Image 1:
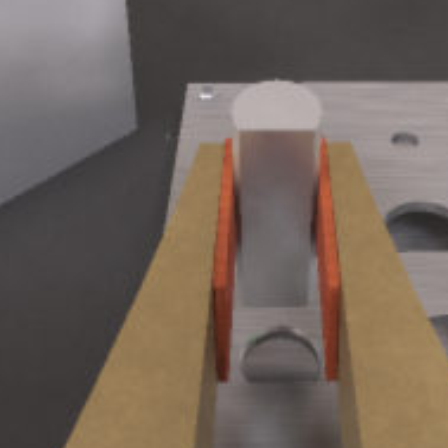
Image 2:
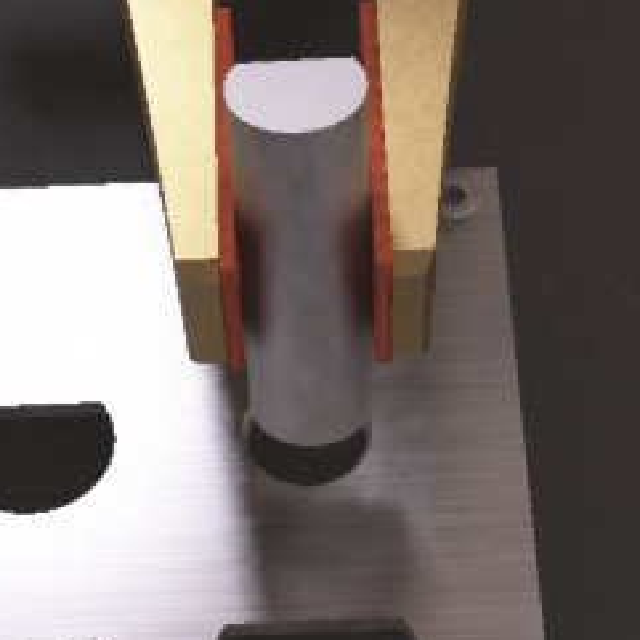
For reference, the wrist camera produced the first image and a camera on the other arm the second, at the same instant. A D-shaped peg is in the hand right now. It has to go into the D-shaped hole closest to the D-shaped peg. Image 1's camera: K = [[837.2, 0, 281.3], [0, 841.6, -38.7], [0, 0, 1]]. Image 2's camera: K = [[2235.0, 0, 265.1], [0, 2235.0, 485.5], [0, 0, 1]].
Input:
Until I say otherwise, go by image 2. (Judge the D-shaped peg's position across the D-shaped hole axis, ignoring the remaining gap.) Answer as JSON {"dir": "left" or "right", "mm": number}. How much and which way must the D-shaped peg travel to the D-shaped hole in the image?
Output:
{"dir": "left", "mm": 0.8}
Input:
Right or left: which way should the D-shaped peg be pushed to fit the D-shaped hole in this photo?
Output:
It should be pushed to the left.
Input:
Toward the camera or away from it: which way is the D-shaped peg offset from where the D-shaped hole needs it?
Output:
Toward
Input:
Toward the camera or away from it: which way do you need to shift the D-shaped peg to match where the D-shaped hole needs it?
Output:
Away
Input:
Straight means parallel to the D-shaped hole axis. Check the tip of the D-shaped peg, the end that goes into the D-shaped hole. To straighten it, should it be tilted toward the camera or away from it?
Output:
Away from it
